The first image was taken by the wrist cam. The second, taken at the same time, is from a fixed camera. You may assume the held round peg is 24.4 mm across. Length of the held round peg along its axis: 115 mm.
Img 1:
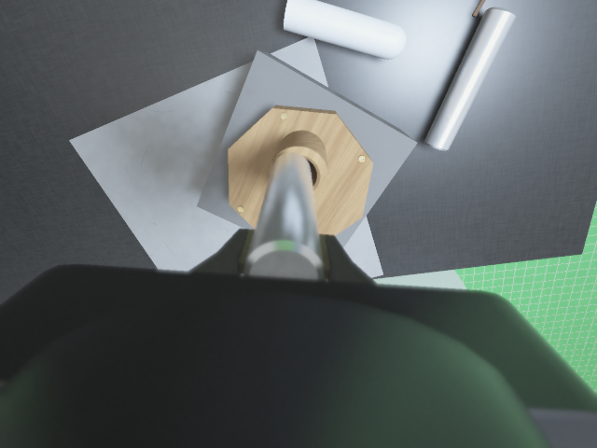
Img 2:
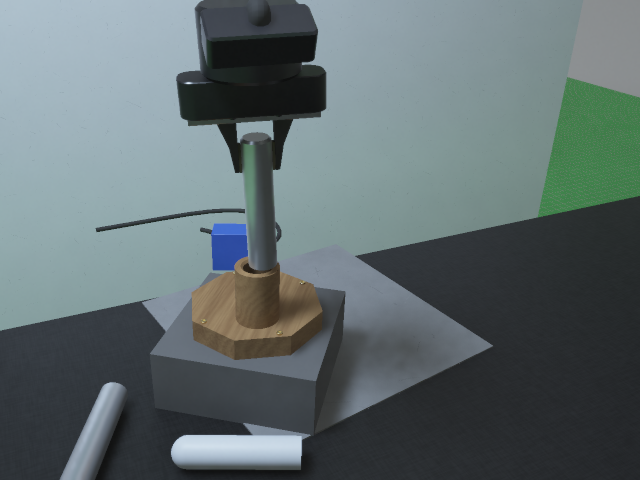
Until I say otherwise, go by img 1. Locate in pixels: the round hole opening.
(298, 176)
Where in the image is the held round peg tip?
(291, 171)
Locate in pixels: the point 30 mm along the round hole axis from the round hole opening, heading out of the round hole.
(295, 194)
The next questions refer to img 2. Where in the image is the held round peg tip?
(263, 264)
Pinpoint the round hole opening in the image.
(257, 265)
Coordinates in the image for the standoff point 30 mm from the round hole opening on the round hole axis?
(257, 234)
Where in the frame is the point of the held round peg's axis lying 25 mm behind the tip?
(261, 239)
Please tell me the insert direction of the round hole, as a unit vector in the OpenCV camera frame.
[-0.04, 0.89, 0.45]
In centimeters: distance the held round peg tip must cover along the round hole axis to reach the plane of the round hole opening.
0.29 cm
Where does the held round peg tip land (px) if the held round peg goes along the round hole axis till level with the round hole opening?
(263, 267)
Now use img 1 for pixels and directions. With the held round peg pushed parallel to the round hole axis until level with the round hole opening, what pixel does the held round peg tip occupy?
(291, 169)
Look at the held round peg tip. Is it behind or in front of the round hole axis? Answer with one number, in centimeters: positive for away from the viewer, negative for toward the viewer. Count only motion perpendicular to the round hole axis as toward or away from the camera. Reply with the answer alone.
-0.37
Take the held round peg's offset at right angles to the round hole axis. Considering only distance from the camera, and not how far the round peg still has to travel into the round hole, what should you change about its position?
Move it farther from the camera
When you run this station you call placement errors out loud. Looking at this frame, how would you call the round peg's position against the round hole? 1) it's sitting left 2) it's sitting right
1
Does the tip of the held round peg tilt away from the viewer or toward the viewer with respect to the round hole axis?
away
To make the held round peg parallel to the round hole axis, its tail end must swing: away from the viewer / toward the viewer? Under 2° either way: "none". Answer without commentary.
away
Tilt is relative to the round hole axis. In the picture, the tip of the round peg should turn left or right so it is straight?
right
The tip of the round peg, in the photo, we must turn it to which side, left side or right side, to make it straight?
right
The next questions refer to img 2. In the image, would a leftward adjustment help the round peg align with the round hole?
Yes
